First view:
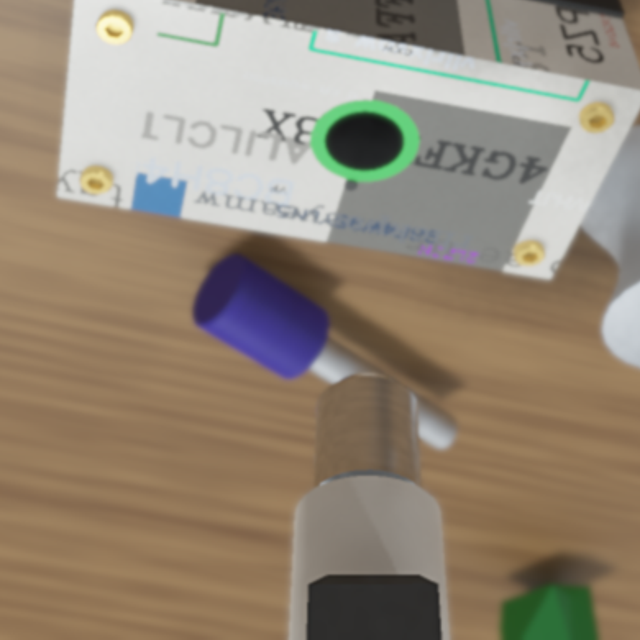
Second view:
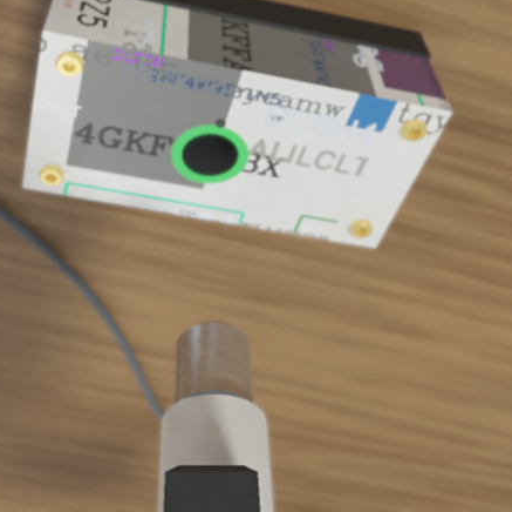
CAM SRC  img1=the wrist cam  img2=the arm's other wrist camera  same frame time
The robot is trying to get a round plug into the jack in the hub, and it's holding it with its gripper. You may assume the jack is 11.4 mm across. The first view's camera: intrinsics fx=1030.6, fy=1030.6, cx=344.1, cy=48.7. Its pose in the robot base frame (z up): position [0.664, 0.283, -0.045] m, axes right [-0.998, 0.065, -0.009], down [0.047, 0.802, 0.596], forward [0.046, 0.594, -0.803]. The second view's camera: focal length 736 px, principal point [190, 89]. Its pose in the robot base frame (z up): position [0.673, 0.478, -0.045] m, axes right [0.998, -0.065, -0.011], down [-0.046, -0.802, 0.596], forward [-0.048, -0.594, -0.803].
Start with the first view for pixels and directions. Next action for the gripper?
It's lined up and straight, so guide it straight in.

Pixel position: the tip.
[366, 394]

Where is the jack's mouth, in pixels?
[364, 141]

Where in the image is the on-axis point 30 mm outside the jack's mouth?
[366, 310]

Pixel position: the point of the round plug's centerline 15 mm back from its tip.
[368, 526]

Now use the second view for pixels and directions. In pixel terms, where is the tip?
[212, 335]

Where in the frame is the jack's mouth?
[210, 155]

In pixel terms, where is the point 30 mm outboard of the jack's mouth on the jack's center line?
[211, 276]

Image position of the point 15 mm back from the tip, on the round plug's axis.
[214, 430]

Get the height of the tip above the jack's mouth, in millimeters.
41.4 mm

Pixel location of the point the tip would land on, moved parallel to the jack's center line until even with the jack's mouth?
[210, 155]

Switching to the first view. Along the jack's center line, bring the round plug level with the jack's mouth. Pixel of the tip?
[364, 141]
